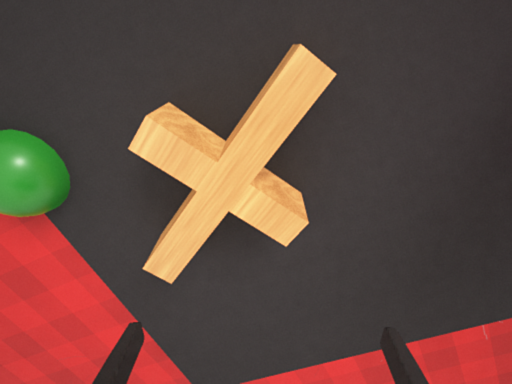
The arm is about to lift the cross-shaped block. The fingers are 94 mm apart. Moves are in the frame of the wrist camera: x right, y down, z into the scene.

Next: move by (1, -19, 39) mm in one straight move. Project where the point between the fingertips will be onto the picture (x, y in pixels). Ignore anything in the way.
(262, 260)

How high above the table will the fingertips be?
24 mm

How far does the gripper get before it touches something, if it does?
About 38 mm
